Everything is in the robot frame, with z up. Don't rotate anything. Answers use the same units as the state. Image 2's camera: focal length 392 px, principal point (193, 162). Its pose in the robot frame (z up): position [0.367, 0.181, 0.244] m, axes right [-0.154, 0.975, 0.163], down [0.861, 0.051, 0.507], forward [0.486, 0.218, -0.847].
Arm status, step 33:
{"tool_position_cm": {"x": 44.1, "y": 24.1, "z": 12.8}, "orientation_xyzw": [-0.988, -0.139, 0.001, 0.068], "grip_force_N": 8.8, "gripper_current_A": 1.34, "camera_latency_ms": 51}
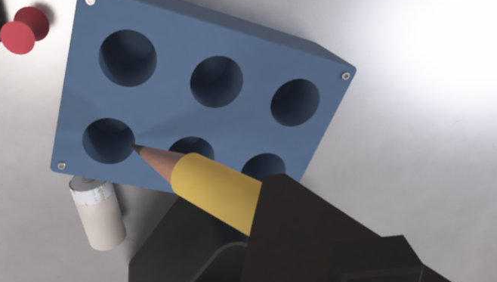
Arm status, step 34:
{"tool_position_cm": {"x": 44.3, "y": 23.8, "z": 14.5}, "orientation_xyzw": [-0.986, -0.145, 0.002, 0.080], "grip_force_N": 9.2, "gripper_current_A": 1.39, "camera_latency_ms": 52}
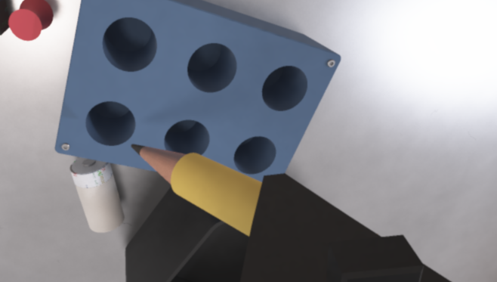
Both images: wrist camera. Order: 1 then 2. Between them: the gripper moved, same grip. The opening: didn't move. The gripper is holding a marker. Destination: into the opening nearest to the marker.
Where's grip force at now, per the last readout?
9.2 N
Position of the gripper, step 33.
{"x": 44.1, "y": 24.1, "z": 12.8}
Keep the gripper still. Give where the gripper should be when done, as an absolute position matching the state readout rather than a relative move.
{"x": 44.3, "y": 23.8, "z": 14.5}
